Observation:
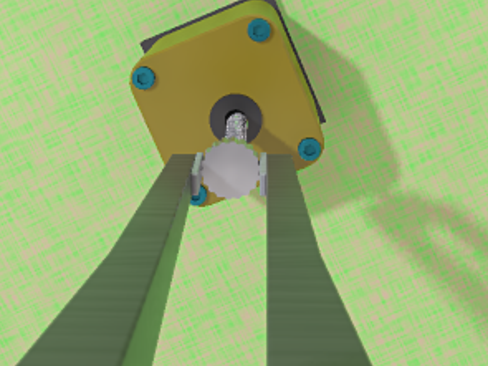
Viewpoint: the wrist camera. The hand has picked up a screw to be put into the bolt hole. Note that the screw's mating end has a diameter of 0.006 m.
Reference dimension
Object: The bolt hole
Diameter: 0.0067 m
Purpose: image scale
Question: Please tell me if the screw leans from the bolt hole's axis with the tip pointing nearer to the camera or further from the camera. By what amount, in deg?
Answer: 0.0 degrees

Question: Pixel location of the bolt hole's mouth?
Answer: (235, 120)

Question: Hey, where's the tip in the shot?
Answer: (237, 122)

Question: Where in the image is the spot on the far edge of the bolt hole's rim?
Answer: (234, 131)

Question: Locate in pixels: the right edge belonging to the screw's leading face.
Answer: (247, 123)

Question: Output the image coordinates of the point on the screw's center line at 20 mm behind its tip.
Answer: (234, 141)

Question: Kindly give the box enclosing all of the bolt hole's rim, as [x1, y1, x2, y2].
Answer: [224, 109, 246, 131]

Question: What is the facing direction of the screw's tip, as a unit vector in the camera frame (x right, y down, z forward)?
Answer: [0.04, -0.14, 0.99]

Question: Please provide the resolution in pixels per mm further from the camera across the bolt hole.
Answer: 3.2

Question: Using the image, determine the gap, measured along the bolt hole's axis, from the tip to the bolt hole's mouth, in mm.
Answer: 2.1 mm

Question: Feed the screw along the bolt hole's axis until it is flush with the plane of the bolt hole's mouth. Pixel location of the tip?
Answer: (237, 120)
